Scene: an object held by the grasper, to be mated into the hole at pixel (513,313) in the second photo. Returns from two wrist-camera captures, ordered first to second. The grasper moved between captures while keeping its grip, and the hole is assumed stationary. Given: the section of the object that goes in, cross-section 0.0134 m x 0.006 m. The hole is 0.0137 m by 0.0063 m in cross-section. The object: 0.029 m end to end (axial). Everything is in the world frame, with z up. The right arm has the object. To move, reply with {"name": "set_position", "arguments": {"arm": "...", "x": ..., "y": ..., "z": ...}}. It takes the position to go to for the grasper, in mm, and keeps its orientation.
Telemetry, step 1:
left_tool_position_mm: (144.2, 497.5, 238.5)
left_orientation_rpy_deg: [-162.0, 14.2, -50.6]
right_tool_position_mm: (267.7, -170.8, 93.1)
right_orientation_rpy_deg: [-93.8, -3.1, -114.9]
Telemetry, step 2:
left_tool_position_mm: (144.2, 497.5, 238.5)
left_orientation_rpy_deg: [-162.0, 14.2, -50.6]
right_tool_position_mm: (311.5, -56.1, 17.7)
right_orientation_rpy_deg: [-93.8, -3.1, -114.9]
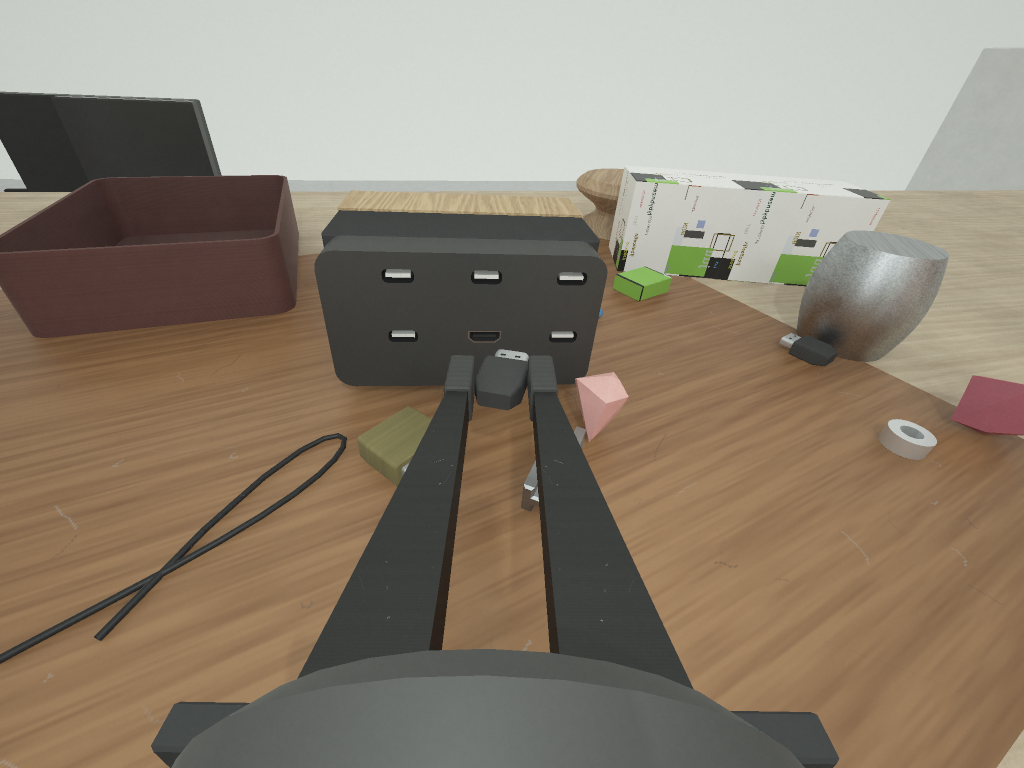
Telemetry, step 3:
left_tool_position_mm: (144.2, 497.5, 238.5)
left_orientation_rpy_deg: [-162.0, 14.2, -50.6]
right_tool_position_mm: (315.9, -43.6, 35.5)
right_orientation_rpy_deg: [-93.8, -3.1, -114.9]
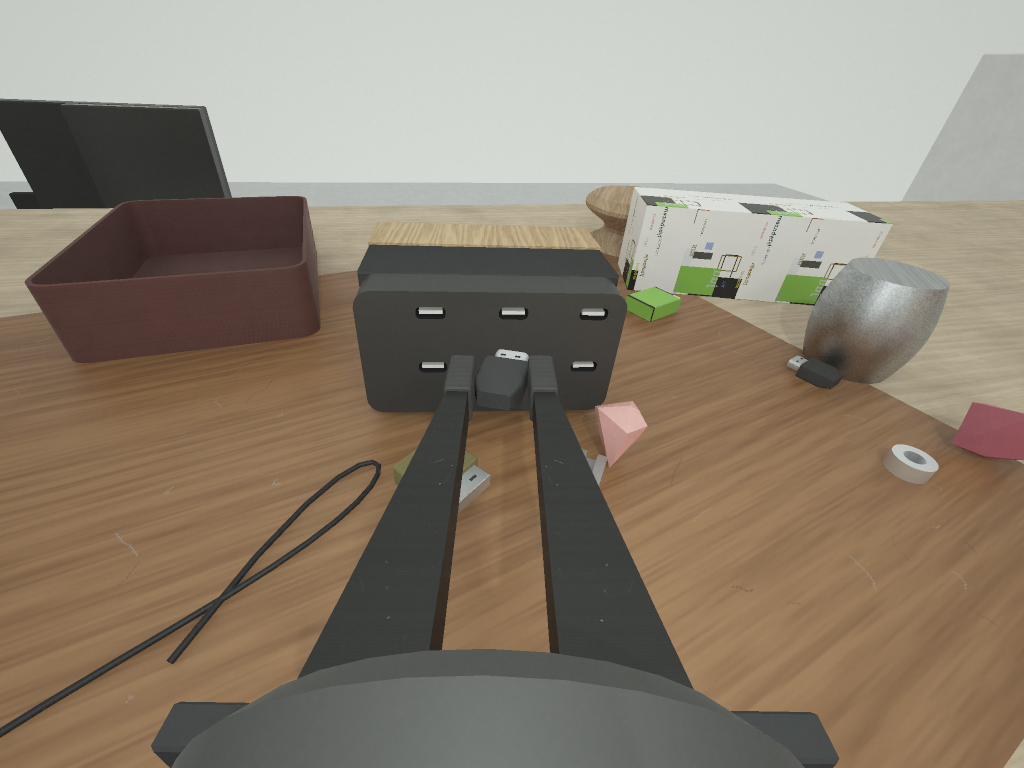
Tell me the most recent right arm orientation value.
[-93.8, -3.1, -114.9]

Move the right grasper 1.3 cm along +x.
{"name": "set_position", "arguments": {"arm": "right", "x": 328.9, "y": -43.6, "z": 35.5}}

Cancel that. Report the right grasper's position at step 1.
(267.7, -170.8, 93.1)
